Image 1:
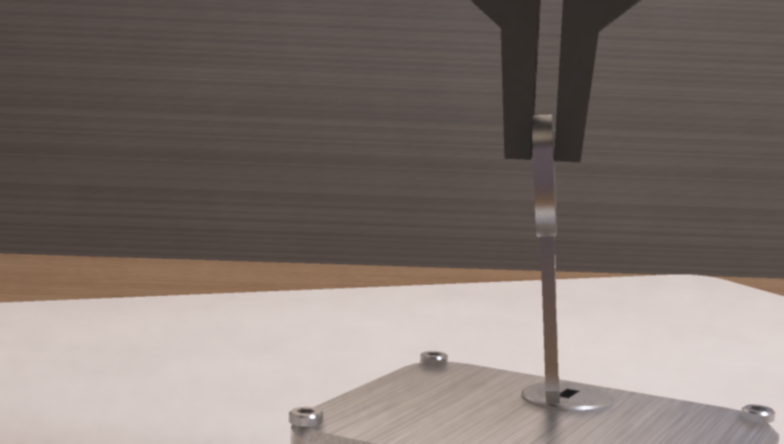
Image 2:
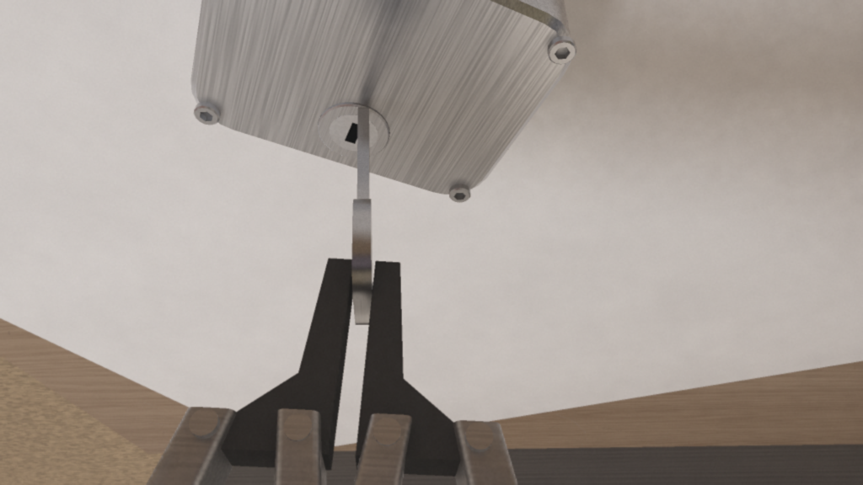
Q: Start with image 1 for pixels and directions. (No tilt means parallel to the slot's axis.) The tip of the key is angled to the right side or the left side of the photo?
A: It is angled to the right side.

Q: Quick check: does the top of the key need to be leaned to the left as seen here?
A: No.

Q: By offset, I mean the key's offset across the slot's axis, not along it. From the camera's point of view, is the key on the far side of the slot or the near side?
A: The near side

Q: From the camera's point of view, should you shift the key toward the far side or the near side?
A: The far side

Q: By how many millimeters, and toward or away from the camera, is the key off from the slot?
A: 8.4 mm toward the camera.

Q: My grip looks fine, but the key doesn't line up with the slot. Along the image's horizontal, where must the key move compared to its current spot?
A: To the right of it.

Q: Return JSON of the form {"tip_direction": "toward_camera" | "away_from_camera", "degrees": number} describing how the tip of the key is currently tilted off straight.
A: {"tip_direction": "toward_camera", "degrees": 3.4}
